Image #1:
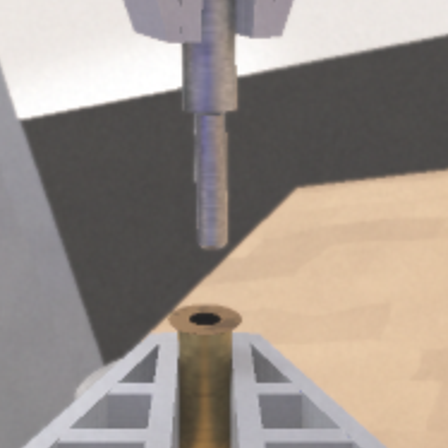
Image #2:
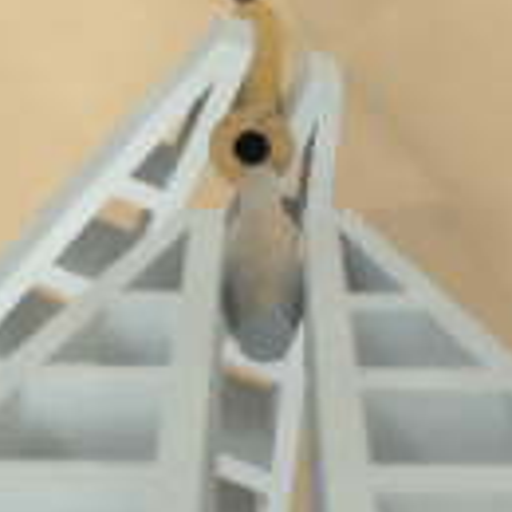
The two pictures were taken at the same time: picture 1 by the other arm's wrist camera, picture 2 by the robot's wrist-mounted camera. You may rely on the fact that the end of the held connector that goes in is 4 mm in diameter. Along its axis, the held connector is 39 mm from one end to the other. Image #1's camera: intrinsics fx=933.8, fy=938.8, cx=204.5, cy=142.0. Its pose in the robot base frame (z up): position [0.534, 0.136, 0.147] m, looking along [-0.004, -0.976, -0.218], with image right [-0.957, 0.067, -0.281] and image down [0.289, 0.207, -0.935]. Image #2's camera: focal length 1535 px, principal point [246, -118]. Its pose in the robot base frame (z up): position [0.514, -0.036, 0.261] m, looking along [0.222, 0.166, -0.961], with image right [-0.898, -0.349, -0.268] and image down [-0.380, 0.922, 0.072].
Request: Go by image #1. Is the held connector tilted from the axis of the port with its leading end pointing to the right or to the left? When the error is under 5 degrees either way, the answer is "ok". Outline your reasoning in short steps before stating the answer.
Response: Leading end at [212, 246]
30 mm back along its center line: [207, 13]
If it were straight, that would be at [213, 14]
The difference has a component of 5.7 px to the left
At about 8.03 px/mm, that's 5.7 / 8.03 = 0.7 mm
Its rear end leans asin(0.7 / 30) = 1° that way, so its leading end points to the right
Answer: ok
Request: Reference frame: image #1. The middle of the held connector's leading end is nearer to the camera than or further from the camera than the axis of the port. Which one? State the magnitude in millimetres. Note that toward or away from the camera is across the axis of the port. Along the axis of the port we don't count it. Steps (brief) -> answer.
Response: Image #1: leading end at [212, 246], port at [204, 319]
Image #2: leading end at [261, 182], port at [251, 147]
Let g be the gap along the axis, d the offset away from image #1's camera, and s the offset to the right in image #1
s ≈ 1.0 mm
In image #1 it looks 9.3 mm out along the axis: 0.91 g + 0.4 d = 9.3
In image #2 it looks 3.5 mm out along the axis: 0.36 g - 0.86 d + 0.37 s = 3.5
Solving: g = 10.0 mm, d = 0.5 mm
Answer: further, 0.5 mm
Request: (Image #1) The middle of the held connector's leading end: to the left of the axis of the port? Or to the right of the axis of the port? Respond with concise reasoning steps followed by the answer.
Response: Leading end at [212, 246], port at [204, 319]
Gap along the axis ≈ 9.9 mm
Pushed straight in, it lands at [212, 317]
Its miss has a component of 7.7 px to the right
Scale that way ≈ 7.52 px/mm
Offset = 7.7 / 7.52 = 1.0 mm
Answer: right
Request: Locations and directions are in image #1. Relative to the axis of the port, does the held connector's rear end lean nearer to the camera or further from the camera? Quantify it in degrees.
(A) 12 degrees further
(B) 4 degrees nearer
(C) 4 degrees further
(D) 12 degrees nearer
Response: C
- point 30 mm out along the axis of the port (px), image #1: [204, 95]
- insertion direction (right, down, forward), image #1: [0.00, 0.97, 0.23]
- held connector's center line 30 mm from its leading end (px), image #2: [263, 291]
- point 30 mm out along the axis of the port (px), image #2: [248, 266]
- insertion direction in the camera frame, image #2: [0.01, -0.20, 0.98]
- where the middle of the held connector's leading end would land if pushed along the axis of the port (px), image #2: [261, 147]
